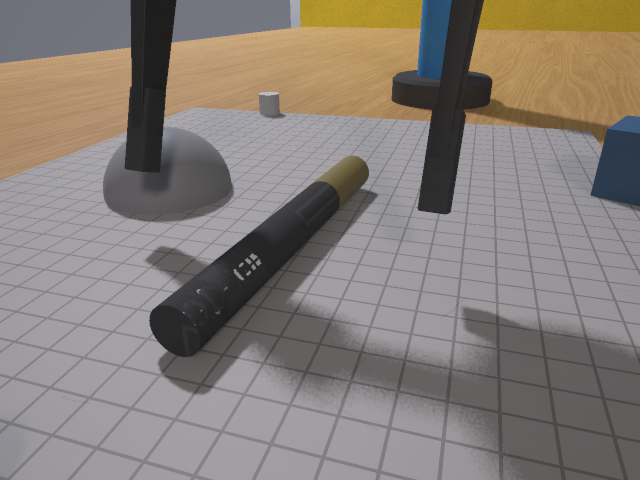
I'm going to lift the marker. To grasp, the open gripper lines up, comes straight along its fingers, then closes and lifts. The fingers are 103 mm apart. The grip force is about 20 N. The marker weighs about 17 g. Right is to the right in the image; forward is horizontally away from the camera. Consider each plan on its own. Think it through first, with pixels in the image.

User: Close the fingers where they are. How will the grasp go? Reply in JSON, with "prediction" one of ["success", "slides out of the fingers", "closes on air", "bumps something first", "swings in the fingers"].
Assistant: Open fingertips: [152, 172] and [419, 209]
Their height above the table: 26 mm
Way in: clear.
Between the pads: nothing. They close 9 mm short of it.
Answer: {"prediction": "closes on air"}

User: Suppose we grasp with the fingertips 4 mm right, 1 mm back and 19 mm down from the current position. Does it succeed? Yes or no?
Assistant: Open fingertips: [167, 218] and [426, 264]
Their height above the table: 7 mm
Way in: clear.
The fingers overlap it by 11 mm from their tips.
Width at the pads: 15 mm
Once gripped, the pads press on it head-on.
Weight: about 17 g
Center of mass: [292, 226]
The pads can hold that.
Answer: Yes

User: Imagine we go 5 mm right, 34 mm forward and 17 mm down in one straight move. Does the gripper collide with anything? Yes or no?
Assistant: Path of the gripper's tip: [272, 189] to [293, 199]
Height above the table: 26 mm to 8 mm
After 19 mm, a finger hits the dome at [165, 176].
Answer: Yes

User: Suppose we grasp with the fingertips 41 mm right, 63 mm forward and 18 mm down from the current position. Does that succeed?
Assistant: Open fingertips: [273, 166] and [481, 191]
Their height above the table: 8 mm
Way in: clear.
The fingers overlap it by 10 mm from their tips.
Width at the pads: 16 mm
Once gripped, the pads press on it about 5° from head-on.
Weight: about 17 g
Center of mass: [292, 226]
The pads can hold that.
Answer: Yes.
